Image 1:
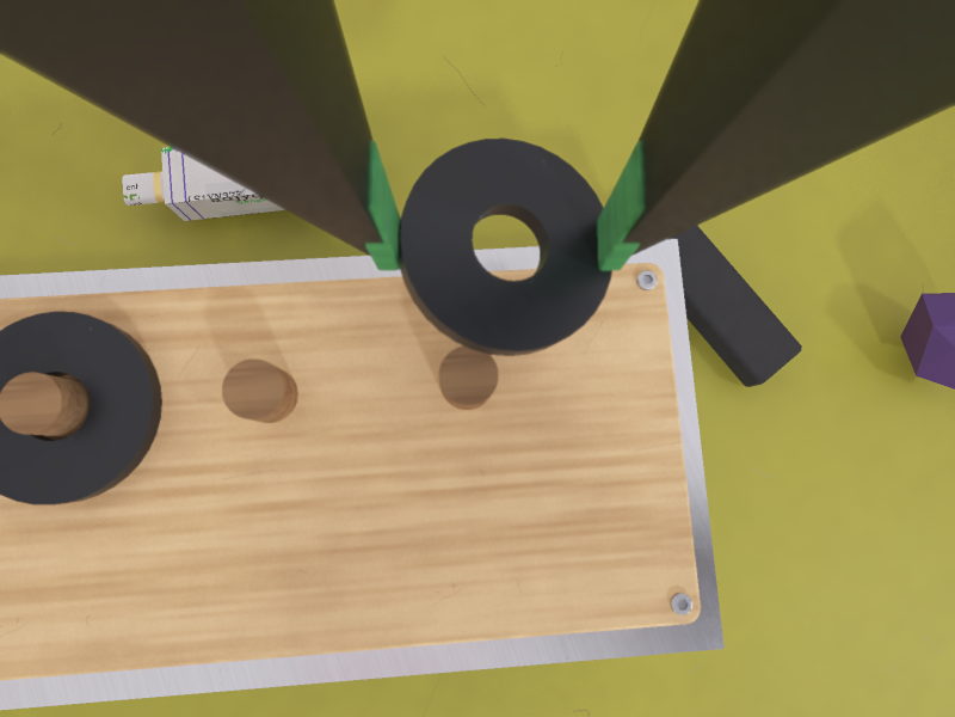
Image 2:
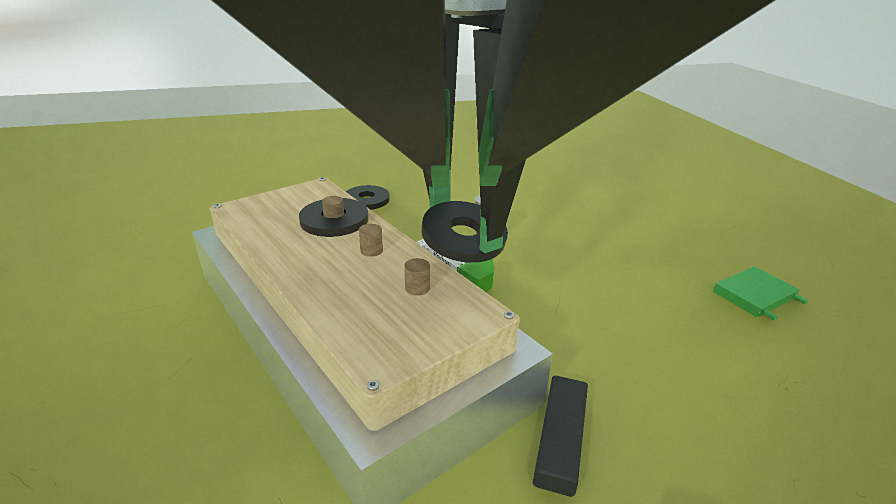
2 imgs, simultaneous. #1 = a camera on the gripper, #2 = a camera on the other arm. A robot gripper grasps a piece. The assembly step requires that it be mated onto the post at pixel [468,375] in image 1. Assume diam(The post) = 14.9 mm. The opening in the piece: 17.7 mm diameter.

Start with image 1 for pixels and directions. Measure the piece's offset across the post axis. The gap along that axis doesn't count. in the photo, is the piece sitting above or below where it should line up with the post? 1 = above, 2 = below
1
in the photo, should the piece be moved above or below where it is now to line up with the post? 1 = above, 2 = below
2
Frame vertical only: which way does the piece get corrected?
Toward the bottom
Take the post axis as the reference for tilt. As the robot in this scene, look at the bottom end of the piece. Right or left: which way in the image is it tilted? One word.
left
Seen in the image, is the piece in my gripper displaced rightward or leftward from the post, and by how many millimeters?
Rightward, 8 mm
